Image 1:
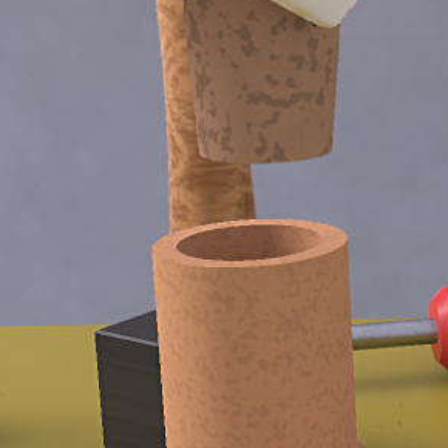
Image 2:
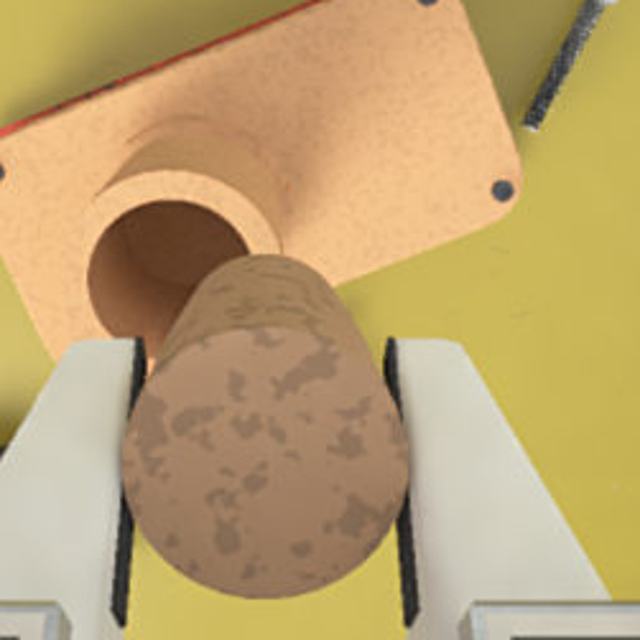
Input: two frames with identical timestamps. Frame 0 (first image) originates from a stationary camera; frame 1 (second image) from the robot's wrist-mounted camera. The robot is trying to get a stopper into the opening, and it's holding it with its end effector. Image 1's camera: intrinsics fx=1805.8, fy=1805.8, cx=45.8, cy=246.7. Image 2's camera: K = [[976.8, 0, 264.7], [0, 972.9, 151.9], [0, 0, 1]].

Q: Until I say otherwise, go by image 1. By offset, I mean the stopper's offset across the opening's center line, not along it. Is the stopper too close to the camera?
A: Yes.

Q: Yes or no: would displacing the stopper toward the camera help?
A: No

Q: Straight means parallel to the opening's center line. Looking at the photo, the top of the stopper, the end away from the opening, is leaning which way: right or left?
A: right

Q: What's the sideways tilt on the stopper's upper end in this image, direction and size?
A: Right, 1.9°

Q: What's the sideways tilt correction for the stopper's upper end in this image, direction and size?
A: Left, 1.9°

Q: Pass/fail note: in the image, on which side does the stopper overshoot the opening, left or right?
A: Right
